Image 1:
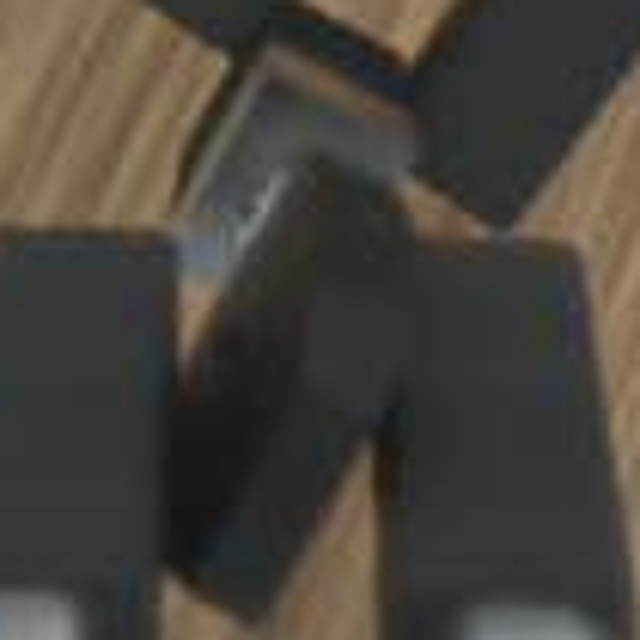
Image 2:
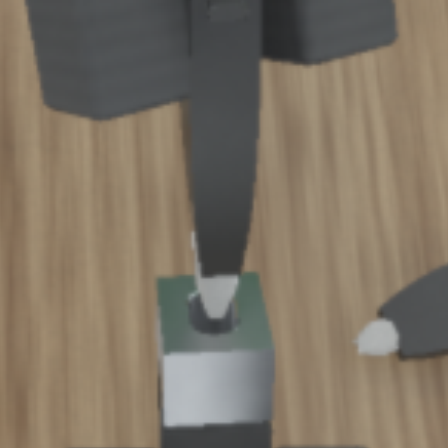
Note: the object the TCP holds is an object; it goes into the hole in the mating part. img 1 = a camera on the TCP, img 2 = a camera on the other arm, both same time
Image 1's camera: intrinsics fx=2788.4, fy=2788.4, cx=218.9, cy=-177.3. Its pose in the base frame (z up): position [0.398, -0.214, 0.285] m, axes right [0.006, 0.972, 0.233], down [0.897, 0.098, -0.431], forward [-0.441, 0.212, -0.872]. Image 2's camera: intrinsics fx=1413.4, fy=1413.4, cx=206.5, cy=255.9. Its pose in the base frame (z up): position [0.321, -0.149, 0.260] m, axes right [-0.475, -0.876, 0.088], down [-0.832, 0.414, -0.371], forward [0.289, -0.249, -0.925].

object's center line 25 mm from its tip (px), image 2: (216, 32)
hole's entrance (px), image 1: (290, 206)
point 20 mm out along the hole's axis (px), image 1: (288, 326)
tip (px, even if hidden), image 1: (287, 205)
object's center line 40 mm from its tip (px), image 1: (281, 491)
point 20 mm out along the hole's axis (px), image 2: (213, 95)
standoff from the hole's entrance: 0.2 mm
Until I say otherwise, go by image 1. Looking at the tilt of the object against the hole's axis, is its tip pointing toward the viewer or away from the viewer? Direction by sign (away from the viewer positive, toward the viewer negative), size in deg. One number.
-0.1
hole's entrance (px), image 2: (212, 311)
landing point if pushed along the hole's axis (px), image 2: (215, 311)
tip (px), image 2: (215, 310)
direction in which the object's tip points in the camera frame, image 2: [0.00, 0.86, 0.52]
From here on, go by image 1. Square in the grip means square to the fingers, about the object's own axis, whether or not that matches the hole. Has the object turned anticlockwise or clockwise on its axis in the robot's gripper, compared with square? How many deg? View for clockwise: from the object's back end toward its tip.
clockwise, 27.3°
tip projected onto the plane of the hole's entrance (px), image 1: (287, 204)
